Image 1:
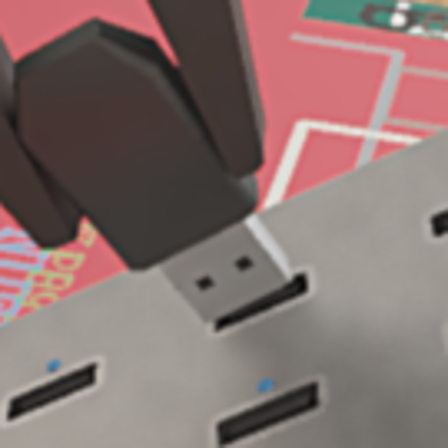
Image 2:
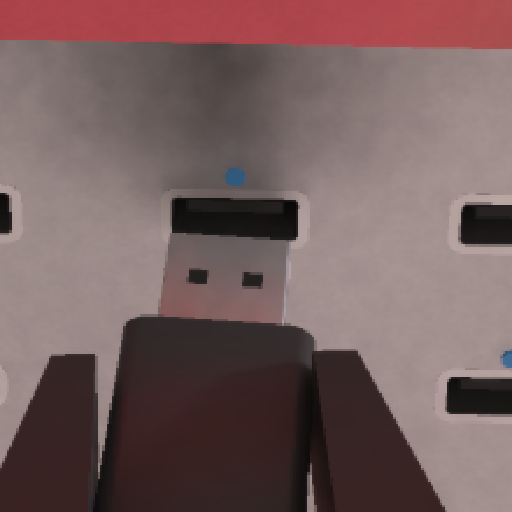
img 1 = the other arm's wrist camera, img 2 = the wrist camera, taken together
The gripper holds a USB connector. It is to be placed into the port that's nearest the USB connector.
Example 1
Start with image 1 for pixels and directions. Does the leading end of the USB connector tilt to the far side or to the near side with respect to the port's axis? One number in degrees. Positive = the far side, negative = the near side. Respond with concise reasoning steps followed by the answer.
If it were straight, the USB connector would be seen about 60° from end-on
It's seen about 55° from end-on
Its back end leans 60 - 55 = 5° to the near side, so its leading end points to the far side
=> 5

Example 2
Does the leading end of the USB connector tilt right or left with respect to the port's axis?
Right

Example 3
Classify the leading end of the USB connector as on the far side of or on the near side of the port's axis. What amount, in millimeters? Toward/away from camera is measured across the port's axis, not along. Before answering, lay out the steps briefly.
Image 1: leading end at x=247, y=292, port at x=260, y=301
Image 2: leading end at x=230, y=250, port at x=234, y=218
Let g be the gap along the axis, d the offset away from image 1's camera, and s the offset to the right in image 1
s ≈ -0.8 mm
In image 1 it looks 1.8 mm out along the axis: 0.86 g + 0.51 d = 1.8
In image 2 it looks 3.1 mm out along the axis: 0.63 g - 0.74 d - 0.21 s = 3.1
Solving: g = 3.0 mm, d = -1.4 mm
=> 1.4 mm to the near side

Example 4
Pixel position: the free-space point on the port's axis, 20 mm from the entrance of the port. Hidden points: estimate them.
x=182, y=174

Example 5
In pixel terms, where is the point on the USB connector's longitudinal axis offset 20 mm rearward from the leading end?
x=158, y=178

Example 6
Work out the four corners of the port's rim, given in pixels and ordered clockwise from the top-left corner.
x=213, y=310, x=307, y=269, x=309, y=293, x=214, y=334

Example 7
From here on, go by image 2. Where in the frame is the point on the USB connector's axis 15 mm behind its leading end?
x=216, y=371

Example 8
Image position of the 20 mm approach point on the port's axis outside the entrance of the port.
x=231, y=361

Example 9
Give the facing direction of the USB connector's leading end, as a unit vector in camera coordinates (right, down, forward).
[0.10, -0.55, 0.83]

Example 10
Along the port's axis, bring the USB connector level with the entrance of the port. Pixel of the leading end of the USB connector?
x=230, y=231

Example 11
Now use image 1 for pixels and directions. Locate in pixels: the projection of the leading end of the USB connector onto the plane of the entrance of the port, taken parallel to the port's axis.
x=258, y=310
